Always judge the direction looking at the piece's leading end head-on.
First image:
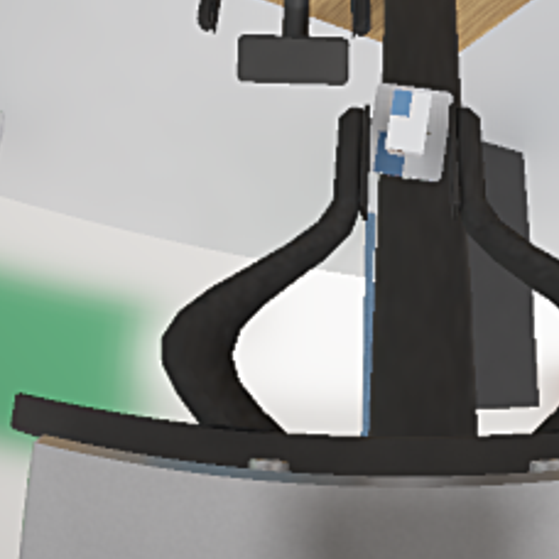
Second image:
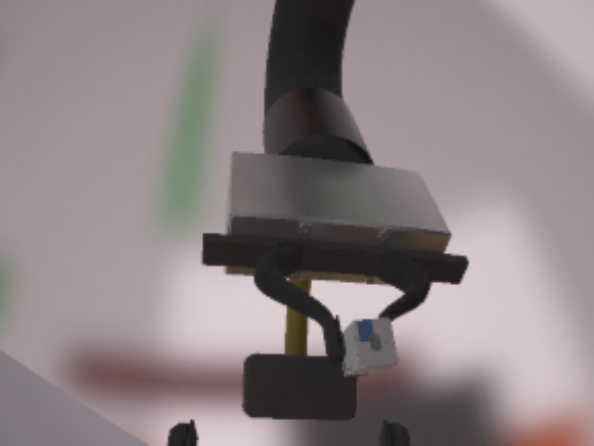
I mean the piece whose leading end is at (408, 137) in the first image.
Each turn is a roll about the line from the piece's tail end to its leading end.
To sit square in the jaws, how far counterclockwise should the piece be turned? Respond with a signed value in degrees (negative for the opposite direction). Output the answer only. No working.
-8
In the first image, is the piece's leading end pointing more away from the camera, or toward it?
away
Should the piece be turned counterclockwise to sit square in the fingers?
no
